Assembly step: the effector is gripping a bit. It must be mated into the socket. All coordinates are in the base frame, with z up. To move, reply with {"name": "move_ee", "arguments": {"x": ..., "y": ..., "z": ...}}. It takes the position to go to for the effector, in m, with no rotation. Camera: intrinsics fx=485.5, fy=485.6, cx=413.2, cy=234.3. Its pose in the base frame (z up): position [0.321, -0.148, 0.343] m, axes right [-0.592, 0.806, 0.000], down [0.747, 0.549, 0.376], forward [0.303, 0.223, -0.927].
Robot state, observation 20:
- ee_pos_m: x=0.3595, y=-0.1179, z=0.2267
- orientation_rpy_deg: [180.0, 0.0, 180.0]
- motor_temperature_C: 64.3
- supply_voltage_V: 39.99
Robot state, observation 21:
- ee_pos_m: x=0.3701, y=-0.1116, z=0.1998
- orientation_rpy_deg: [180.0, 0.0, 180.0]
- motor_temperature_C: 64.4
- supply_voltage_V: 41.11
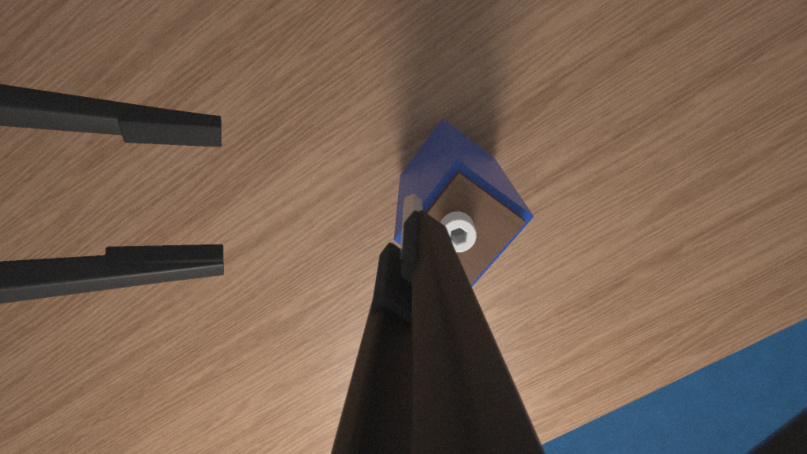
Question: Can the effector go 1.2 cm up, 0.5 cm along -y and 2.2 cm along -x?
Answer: {"name": "move_ee", "arguments": {"x": 0.3481, "y": -0.1166, "z": 0.2118}}
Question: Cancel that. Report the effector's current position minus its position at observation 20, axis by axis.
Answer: x=0.0106, y=0.0063, z=-0.0269
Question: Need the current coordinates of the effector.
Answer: x=0.3701, y=-0.1116, z=0.1998
